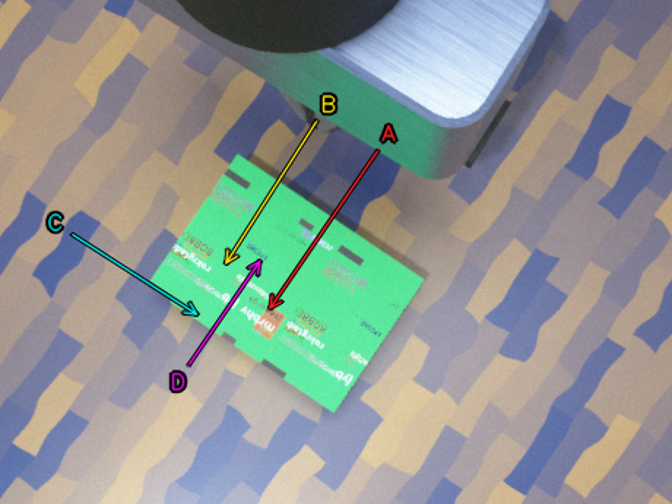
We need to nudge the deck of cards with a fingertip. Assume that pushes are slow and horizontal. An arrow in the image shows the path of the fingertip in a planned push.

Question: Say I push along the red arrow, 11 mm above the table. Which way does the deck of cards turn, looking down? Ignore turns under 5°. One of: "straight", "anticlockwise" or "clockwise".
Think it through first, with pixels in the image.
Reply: The push goes from [377, 150] to [270, 307].
In the image, it goes mostly down.
The center of mass is at [287, 285].
The push's line passes through the center of mass.
Pushing down, through the center of mass, slides it with almost no turn.
Answer: straight
